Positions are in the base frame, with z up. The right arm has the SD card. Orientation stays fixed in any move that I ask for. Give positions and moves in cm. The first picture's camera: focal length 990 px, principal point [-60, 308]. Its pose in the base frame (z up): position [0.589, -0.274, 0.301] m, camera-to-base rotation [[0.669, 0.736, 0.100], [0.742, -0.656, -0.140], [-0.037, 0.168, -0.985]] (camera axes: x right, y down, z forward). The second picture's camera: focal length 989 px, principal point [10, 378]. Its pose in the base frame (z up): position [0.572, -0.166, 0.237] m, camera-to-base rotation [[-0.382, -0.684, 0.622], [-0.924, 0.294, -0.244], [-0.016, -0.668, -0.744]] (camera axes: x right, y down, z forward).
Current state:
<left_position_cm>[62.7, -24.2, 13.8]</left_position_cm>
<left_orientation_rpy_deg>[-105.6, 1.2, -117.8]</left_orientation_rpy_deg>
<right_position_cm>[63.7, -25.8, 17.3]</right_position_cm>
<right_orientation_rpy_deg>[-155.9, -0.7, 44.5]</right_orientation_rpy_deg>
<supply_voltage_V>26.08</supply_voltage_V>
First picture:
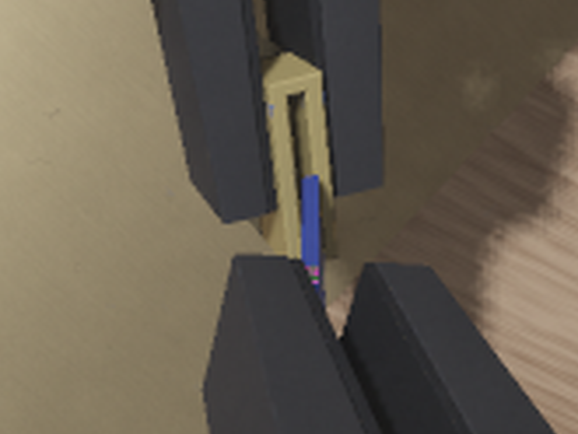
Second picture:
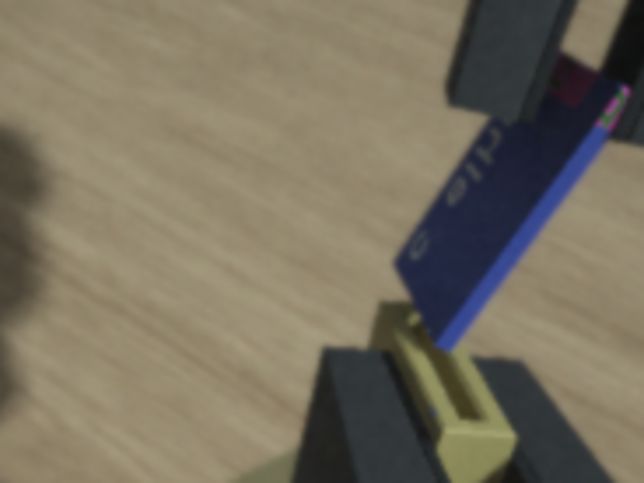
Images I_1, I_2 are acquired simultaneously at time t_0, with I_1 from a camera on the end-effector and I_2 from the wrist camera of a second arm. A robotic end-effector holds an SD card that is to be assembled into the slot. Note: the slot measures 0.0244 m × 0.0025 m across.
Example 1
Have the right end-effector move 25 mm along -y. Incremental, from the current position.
[0.0, -2.5, 0.0]
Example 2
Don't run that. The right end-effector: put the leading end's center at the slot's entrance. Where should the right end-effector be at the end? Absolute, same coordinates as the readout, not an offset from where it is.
[62.7, -25.3, 17.5]
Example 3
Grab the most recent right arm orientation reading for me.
[-155.9, -0.7, 44.5]
